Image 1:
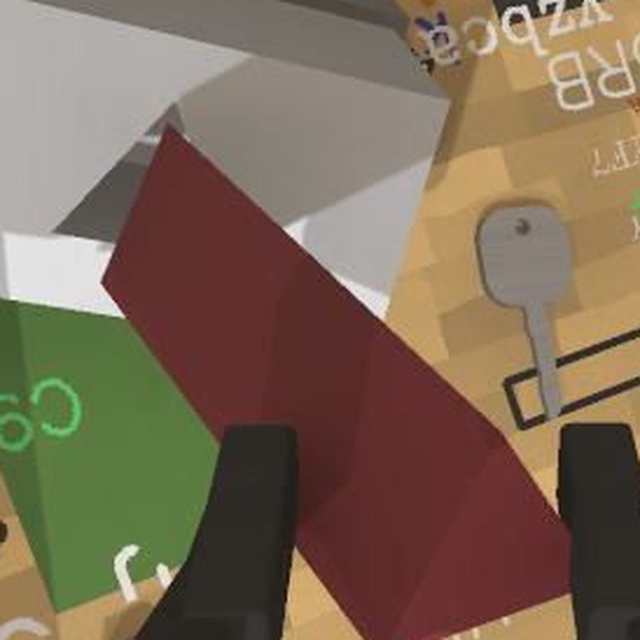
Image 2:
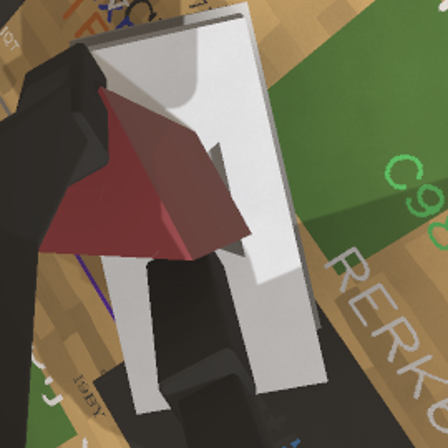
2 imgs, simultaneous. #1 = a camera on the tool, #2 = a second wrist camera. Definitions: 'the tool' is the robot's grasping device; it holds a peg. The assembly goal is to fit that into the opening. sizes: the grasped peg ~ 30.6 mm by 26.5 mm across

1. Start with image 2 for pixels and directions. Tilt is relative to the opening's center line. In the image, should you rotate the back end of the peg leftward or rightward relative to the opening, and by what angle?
Rightward, 7°

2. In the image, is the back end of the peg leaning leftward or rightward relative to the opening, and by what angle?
Leftward, 7°

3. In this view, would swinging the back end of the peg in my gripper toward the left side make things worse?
Yes

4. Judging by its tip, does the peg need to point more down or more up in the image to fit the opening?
up

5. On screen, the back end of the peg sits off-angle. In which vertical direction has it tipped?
Up

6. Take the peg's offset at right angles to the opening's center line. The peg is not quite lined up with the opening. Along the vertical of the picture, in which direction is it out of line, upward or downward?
Upward

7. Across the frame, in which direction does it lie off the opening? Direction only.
left

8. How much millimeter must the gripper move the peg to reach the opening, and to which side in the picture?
1 mm to the right

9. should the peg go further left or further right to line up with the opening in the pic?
further right

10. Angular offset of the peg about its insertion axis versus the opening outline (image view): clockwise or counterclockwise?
counterclockwise
